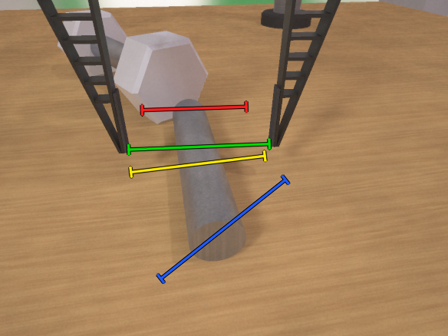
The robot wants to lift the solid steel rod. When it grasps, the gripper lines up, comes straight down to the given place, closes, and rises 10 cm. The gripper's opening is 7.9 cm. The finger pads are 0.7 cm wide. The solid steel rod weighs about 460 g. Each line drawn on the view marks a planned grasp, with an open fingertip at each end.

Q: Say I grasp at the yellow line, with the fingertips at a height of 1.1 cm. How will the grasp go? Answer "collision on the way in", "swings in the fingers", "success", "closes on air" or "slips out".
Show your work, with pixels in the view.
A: Open fingertips: (130, 172) and (264, 155)
Way in: clear.
The fingers overlap it by 1.4 cm from their tips.
Width at the pads: 2.4 cm
Once gripped, the pads press on it head-on.
Weight: about 460 g
Center of mass: (199, 160), 0.1 cm horizontally from the middle of where it's gripped
The pads can hold that.
Answer: success
